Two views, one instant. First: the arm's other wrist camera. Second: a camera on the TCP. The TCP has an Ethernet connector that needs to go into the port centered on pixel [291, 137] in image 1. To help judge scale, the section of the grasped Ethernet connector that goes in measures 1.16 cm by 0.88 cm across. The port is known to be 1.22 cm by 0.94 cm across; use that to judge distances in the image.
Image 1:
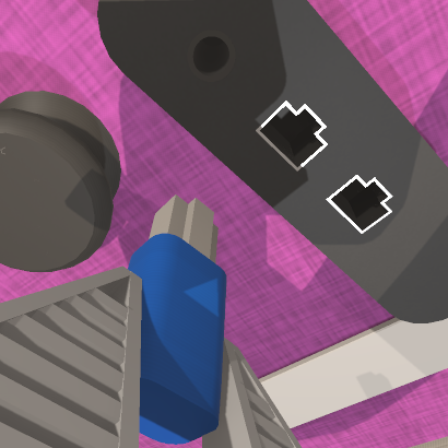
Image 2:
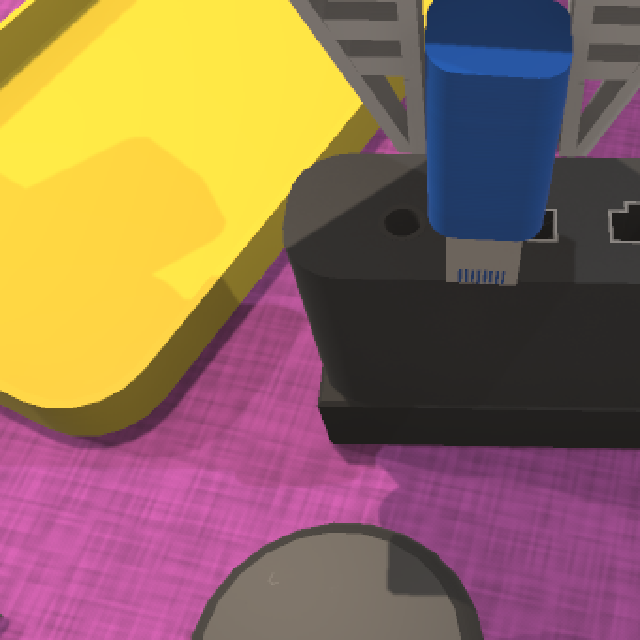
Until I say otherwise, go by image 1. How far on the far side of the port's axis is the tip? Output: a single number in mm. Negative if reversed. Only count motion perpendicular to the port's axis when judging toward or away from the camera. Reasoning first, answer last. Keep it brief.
Image 1: tip at [187, 219], port at [291, 137]
Image 2: tip at [481, 267], port at [523, 224]
Let g be the gap along the axis, d the offset away from image 1's camera, and s the offset to the right in image 1
s ≈ -23.0 mm
In image 1 it looks 7.5 mm out along the axis: 0.37 g + 0.89 d + 0.28 s = 7.5
In image 2 it looks -7.1 mm out along the axis: 0.7 g - 0.44 d + 0.57 s = -7.1
Solving: g = 14.6 mm, d = 9.6 mm
Final answer: +9.6
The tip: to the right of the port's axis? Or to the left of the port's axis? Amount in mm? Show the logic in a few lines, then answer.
Tip at [187, 219], port at [291, 137]
Gap along the axis ≈ 14.5 mm
Pushed straight in, it lands at [191, 188]
Its miss has a component of 104.1 px left
Scale that way ≈ 4.54 px/mm
Offset = 104.1 / 4.54 = 22.9 mm
Final answer: 22.9 mm left
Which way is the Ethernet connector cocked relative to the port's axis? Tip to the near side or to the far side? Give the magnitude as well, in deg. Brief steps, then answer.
If it were straight, the Ethernet connector would be seen about 30° from end-on
It's seen about 37° from end-on
Its tail end leans 37 - 30 = 7° to the far side, so its tip points to the near side
Final answer: 7 deg to the near side
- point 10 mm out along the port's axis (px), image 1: [298, 155]
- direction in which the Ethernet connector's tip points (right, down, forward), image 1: [0.10, -0.68, 0.72]
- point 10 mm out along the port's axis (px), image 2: [525, 184]
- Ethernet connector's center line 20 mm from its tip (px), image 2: [488, 183]
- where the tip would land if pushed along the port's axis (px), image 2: [481, 322]
